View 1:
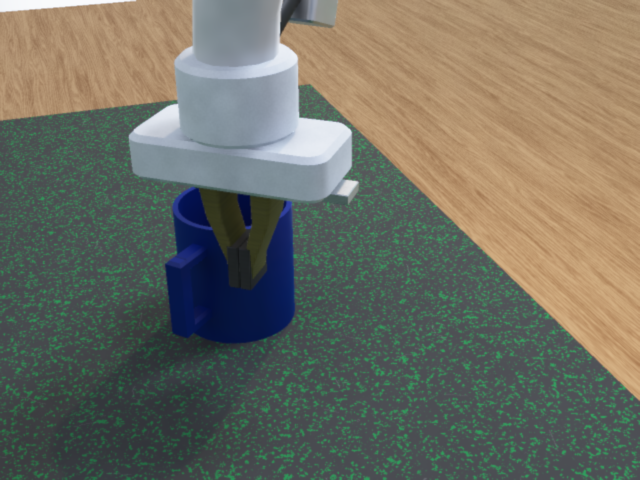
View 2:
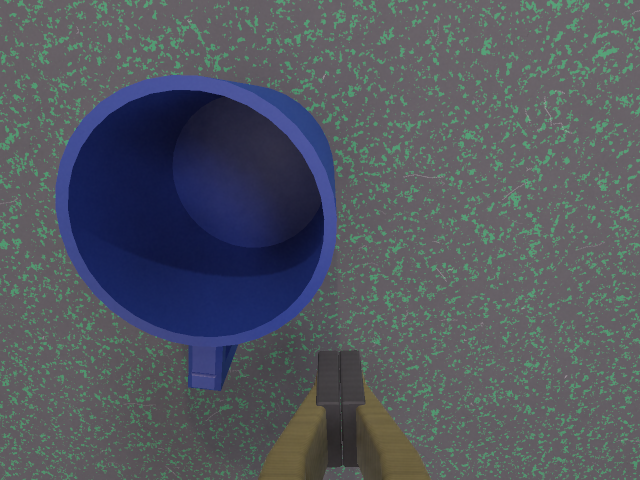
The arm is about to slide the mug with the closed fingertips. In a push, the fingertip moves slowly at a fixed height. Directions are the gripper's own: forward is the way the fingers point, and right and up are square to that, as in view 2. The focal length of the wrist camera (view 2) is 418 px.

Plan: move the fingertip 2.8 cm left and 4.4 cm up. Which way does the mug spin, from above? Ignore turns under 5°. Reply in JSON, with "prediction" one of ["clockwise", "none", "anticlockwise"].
{"prediction": "none"}

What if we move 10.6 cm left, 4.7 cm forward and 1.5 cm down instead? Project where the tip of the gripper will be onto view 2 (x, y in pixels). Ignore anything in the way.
(119, 349)

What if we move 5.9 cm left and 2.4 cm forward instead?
(198, 346)

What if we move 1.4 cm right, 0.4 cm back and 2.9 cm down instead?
(380, 450)

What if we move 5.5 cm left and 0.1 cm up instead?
(188, 380)

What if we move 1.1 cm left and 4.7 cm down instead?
(316, 479)

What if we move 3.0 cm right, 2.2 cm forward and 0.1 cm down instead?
(411, 345)

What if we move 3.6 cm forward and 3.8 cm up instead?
(335, 247)
